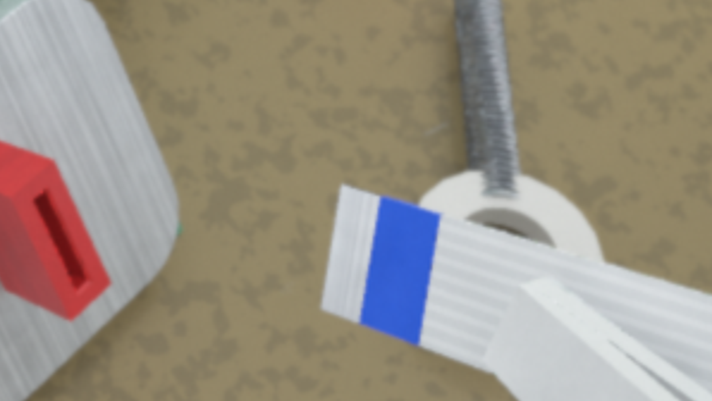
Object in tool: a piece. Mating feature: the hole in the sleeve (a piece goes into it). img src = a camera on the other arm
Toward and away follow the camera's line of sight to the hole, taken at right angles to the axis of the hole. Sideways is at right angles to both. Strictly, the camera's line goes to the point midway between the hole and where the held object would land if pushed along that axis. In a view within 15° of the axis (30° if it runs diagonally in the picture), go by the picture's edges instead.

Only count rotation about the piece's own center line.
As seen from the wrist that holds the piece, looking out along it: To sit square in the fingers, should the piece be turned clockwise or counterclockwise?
Counterclockwise
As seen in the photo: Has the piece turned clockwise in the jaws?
Yes
